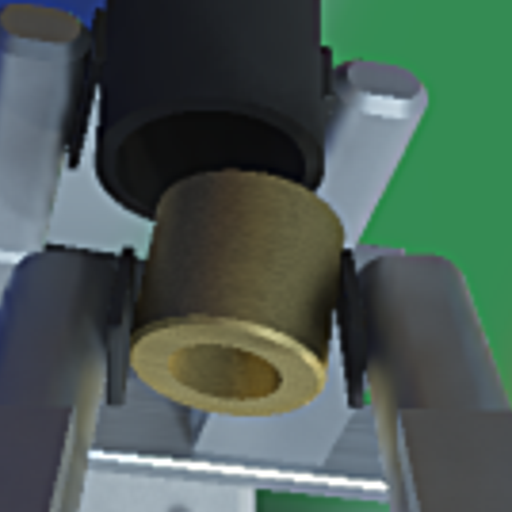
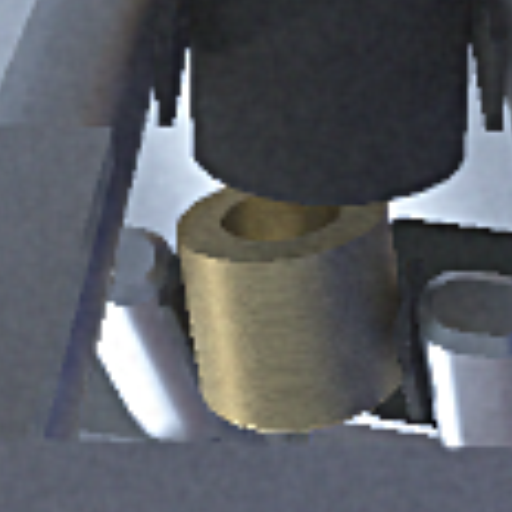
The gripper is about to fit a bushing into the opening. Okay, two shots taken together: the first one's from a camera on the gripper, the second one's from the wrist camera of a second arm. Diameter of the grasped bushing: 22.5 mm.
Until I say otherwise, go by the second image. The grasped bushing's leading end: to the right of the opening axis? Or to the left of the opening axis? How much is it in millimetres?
Left, 4.8 mm
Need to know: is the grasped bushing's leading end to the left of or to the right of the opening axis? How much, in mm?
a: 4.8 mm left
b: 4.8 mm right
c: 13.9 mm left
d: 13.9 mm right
a
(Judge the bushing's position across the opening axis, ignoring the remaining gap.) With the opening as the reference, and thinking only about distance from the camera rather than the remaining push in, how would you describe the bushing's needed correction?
Closer to the camera
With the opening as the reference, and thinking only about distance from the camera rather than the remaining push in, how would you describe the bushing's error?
Further from the camera than the target
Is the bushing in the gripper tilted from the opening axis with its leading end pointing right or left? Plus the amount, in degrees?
Left, 8 degrees
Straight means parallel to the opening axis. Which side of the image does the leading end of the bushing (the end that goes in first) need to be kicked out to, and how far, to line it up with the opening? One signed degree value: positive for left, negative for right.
-8°
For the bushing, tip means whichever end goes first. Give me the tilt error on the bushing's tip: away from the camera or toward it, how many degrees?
Away from the camera, 2°
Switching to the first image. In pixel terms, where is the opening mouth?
[209, 168]
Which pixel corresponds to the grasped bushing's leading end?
[250, 226]
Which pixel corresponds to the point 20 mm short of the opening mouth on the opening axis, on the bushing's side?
[206, 311]
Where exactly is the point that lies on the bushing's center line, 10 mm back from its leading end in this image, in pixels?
[237, 299]
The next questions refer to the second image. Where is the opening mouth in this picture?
[328, 145]
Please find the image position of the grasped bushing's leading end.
[281, 213]
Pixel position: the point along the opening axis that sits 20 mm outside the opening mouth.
[325, 317]
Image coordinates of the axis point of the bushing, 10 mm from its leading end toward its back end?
[294, 298]
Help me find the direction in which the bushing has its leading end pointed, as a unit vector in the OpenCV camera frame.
[-0.13, -0.96, -0.25]
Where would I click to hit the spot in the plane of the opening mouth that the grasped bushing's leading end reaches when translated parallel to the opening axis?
[282, 139]
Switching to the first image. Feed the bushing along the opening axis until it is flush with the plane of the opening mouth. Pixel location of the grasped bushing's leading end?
[250, 167]
